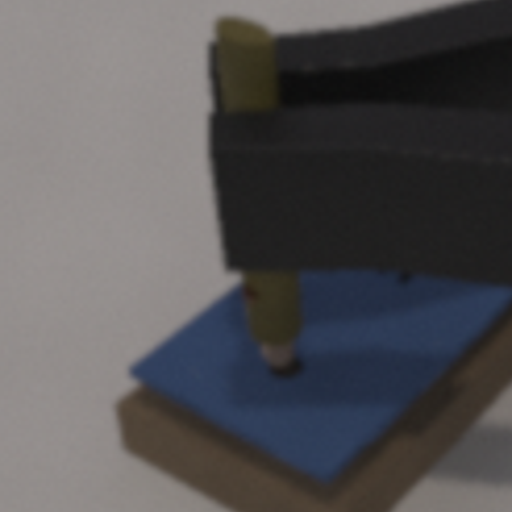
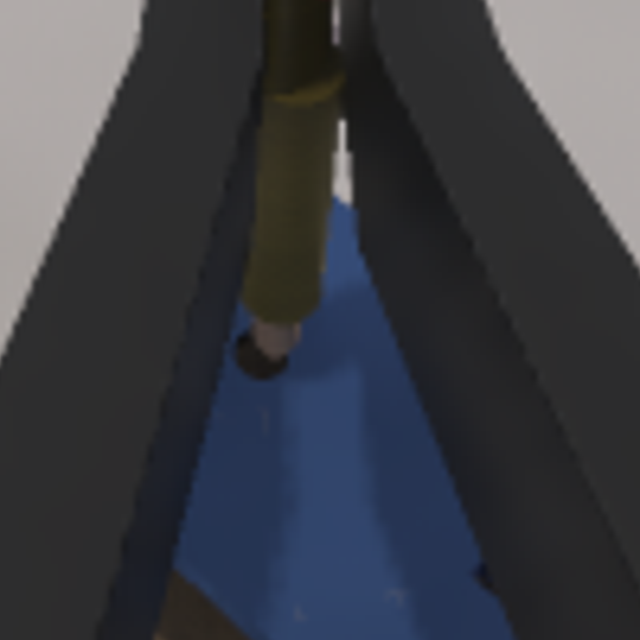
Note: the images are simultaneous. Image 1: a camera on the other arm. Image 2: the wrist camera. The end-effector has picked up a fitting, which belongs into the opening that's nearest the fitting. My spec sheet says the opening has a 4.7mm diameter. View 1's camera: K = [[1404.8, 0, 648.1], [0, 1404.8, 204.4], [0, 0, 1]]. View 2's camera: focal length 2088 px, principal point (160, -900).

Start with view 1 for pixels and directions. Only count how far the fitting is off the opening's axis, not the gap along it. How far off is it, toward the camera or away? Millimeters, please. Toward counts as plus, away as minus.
-1.2 mm
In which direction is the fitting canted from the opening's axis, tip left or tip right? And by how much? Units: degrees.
0°
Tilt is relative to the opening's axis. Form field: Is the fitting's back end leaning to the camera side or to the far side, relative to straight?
The back end leans 2° to the camera side.
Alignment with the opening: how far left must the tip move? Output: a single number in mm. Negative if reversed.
-0.7
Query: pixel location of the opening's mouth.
(286, 366)
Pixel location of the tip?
(279, 360)
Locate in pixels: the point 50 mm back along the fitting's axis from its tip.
(246, 59)
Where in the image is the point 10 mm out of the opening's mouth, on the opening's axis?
(280, 312)
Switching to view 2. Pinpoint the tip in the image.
(274, 344)
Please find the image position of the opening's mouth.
(260, 353)
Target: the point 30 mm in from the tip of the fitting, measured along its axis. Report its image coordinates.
(294, 63)
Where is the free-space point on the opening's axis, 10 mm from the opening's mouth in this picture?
(272, 264)
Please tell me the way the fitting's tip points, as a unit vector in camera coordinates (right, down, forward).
[-0.03, 0.94, 0.34]
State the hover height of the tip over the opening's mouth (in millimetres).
0.2 mm
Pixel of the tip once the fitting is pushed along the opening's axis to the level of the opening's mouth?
(274, 345)
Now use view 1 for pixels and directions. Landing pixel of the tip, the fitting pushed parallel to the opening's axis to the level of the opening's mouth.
(280, 361)
